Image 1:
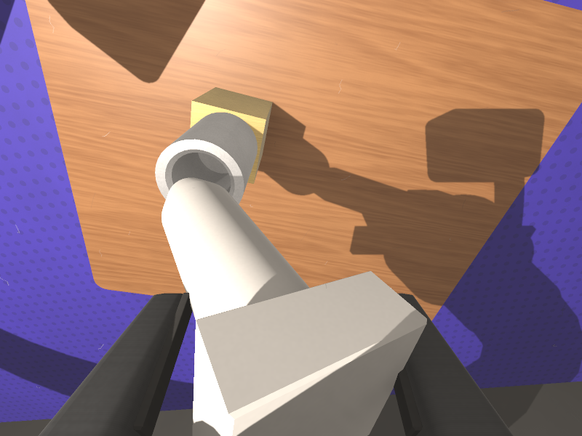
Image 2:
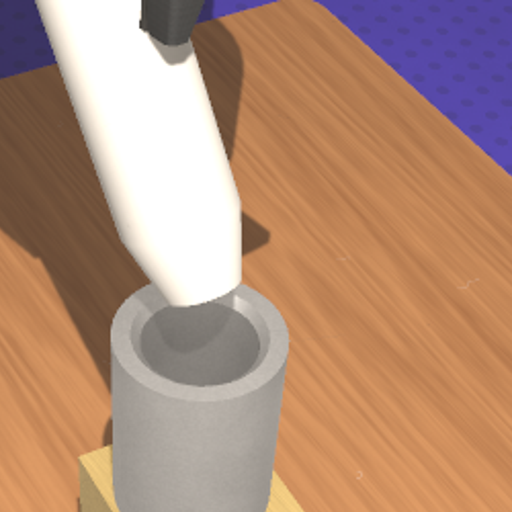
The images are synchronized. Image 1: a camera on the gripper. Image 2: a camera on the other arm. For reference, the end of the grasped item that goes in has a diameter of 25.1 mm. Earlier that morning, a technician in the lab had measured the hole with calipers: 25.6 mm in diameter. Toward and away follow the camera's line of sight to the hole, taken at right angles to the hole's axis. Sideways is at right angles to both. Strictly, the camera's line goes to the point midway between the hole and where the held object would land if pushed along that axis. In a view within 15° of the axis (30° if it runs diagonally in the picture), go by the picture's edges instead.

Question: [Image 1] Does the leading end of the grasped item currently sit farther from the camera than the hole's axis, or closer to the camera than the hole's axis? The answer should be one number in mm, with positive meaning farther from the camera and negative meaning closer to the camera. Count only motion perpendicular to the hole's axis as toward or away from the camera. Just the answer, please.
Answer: 0.1

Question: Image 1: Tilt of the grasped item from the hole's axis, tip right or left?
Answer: left

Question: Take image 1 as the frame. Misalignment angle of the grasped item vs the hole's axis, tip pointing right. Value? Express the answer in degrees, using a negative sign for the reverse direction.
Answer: -24
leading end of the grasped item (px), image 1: (190, 197)
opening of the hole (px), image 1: (200, 182)
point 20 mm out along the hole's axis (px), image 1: (184, 205)
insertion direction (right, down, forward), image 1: [0.00, -0.52, 0.85]
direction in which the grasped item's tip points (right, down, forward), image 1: [-0.51, -0.46, 0.73]
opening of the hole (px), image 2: (200, 335)
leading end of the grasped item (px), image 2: (203, 288)
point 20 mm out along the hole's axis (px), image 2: (204, 264)
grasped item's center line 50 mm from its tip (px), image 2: (122, 45)
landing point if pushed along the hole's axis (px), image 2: (200, 335)
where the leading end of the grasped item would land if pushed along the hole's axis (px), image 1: (200, 182)
